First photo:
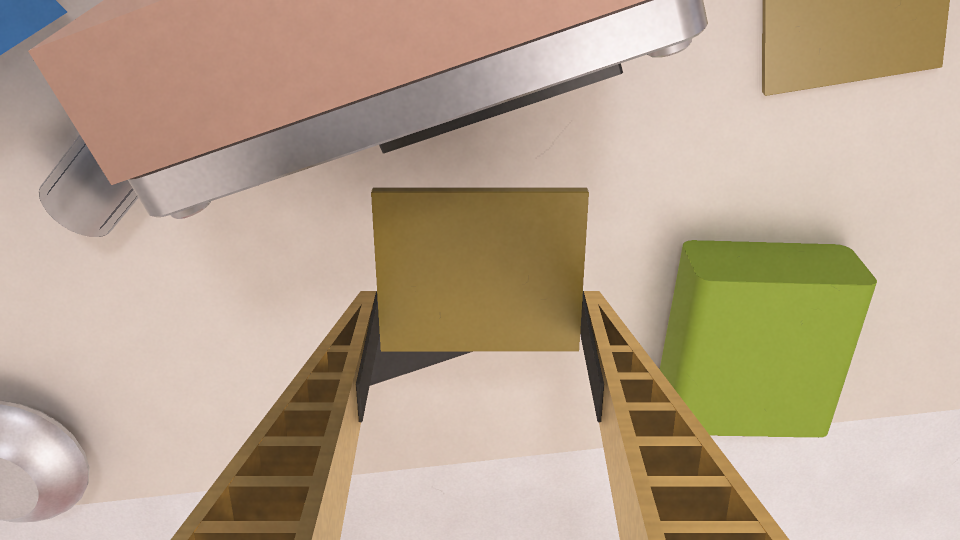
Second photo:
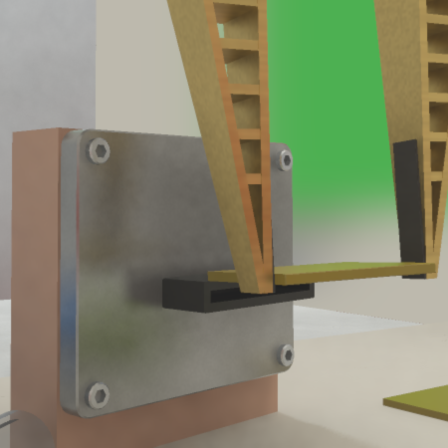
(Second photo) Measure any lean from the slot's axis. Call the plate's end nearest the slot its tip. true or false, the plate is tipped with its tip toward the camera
false
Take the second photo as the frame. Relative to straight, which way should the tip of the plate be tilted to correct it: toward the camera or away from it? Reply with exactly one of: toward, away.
toward
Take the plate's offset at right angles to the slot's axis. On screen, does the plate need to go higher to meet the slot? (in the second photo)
No
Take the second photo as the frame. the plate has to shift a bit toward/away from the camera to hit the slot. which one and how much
away, 8.8 mm
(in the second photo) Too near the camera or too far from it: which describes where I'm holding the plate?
Too near the camera.
